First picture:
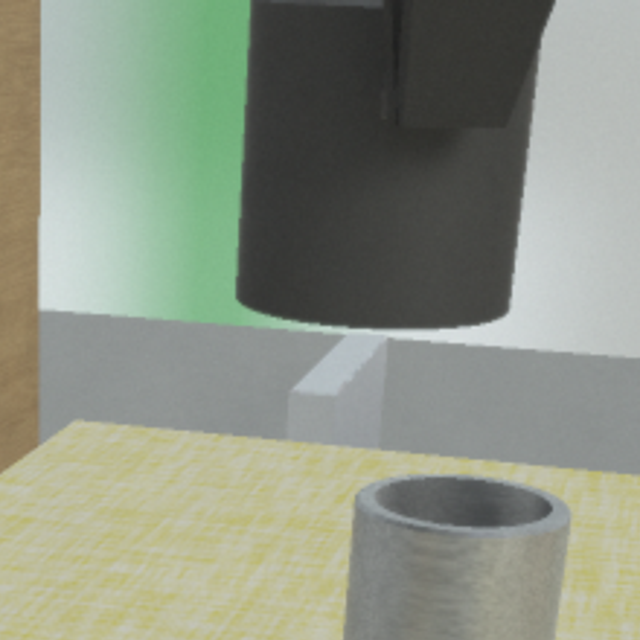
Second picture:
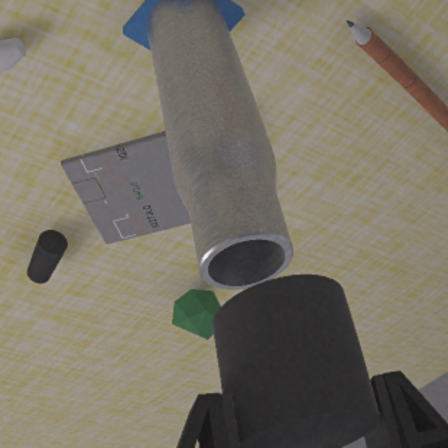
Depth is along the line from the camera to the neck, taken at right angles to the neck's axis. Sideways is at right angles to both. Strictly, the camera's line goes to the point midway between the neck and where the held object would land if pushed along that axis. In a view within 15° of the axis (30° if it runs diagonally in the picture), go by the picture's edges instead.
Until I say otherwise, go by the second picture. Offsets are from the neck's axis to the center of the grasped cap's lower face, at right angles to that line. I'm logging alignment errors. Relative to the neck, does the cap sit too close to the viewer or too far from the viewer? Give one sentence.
It sits too close to the viewer.
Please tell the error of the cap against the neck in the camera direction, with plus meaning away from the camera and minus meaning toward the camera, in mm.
-11.8 mm
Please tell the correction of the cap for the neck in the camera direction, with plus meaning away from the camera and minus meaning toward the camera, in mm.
+11.8 mm
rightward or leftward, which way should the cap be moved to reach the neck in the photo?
leftward
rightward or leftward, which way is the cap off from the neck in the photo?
rightward
